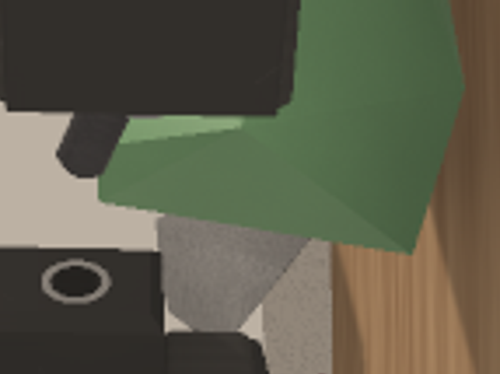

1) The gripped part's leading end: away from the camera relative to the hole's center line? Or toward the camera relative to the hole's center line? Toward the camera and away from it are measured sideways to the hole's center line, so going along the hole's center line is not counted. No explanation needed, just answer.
toward
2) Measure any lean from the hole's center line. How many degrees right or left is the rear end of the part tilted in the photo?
21° right.
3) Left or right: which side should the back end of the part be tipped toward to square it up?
Left
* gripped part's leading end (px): [77, 167]
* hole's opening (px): [75, 281]
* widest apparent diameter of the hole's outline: 52 px
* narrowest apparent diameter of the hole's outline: 32 px
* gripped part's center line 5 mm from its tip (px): [95, 129]
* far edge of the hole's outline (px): [75, 266]
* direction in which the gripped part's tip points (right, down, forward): [-0.38, 0.83, 0.41]
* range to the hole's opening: 14.9 cm
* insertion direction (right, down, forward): [-0.02, 0.91, 0.42]
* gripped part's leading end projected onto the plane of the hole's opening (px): [76, 288]
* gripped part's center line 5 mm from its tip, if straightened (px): [78, 125]
